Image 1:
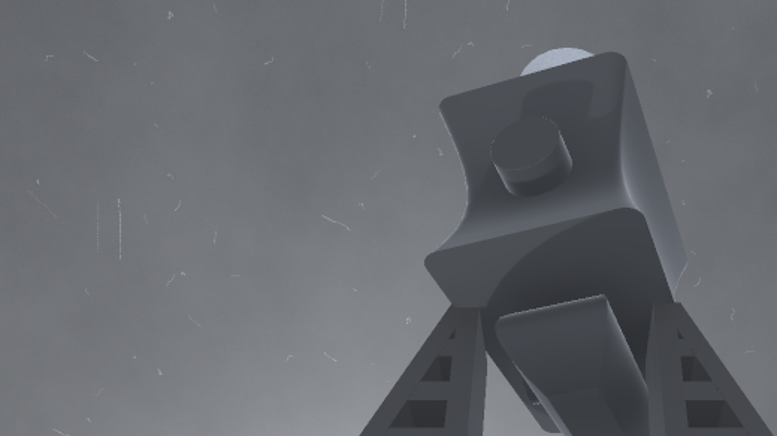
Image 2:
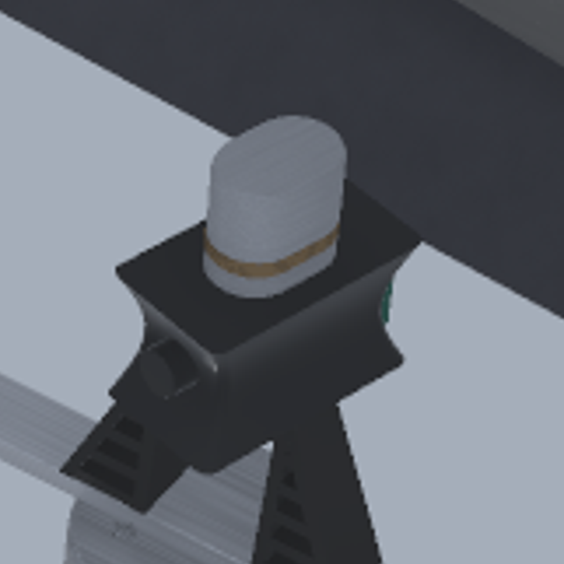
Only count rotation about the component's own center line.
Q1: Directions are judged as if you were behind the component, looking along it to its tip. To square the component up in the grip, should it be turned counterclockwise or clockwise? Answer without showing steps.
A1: clockwise
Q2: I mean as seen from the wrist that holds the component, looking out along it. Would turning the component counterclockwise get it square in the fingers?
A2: no
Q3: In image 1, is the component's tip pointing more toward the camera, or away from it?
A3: away
